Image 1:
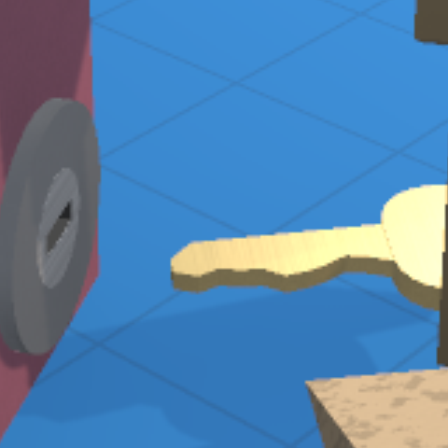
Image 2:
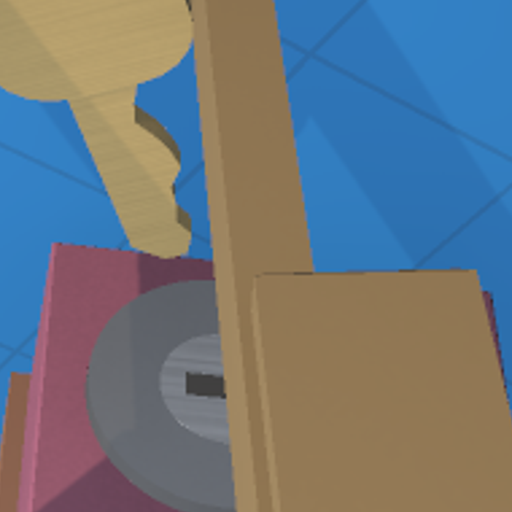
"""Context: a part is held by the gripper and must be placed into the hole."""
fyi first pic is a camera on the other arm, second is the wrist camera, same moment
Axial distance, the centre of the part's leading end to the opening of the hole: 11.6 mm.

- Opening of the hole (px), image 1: (58, 228)
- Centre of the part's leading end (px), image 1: (171, 274)
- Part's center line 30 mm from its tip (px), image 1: (410, 250)
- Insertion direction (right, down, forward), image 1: [-0.97, -0.14, 0.18]
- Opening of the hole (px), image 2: (224, 387)
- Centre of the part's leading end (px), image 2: (175, 246)
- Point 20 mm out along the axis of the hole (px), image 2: (256, 270)
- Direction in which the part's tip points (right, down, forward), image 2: [0.26, 0.73, 0.63]
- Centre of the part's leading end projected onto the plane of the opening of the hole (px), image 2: (160, 313)
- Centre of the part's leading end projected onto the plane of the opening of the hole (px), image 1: (81, 259)

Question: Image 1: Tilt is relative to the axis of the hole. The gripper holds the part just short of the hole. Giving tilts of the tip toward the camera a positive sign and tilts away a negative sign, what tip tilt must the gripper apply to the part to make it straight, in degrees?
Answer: -19°

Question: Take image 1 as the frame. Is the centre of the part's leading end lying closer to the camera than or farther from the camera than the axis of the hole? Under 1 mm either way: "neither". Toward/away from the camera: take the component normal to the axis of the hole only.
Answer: Farther

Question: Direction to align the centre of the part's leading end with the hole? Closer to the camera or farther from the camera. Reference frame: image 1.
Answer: Closer

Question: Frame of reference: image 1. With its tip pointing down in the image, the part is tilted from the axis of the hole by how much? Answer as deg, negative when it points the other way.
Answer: 15

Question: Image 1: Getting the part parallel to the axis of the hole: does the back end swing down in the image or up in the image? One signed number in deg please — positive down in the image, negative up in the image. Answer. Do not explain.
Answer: 15

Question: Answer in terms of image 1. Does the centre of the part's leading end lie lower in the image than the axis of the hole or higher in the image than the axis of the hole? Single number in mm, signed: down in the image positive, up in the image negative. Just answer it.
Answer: 3.4

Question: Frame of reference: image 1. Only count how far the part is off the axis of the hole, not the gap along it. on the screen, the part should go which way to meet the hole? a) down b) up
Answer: b

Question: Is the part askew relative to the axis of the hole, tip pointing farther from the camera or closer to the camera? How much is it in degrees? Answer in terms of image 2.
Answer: Farther, 6°
